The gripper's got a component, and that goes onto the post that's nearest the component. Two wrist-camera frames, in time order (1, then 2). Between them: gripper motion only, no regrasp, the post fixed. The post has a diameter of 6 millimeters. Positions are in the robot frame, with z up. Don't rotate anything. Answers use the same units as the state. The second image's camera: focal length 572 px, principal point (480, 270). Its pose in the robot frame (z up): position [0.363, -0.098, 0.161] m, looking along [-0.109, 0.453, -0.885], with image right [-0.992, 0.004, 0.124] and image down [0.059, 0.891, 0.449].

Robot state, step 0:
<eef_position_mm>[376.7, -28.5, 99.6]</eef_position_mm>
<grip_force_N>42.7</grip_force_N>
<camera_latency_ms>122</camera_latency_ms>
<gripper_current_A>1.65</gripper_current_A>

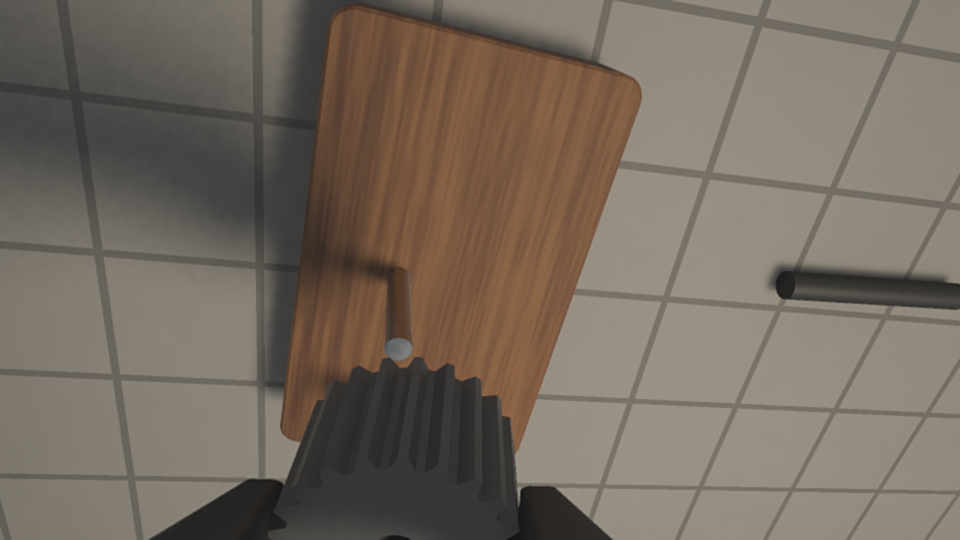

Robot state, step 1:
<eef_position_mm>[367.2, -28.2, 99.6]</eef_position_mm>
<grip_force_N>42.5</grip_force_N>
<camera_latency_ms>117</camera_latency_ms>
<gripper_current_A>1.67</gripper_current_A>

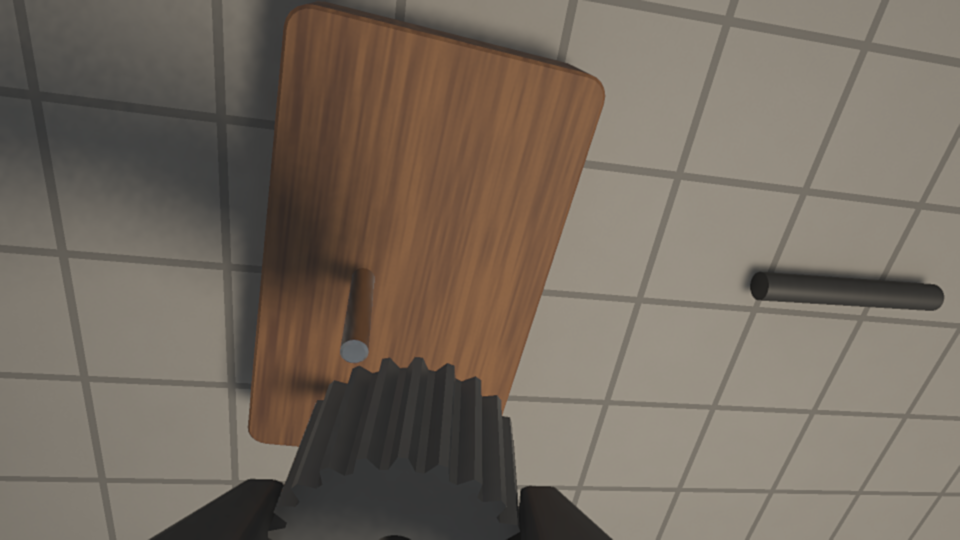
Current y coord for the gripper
-28.2 mm
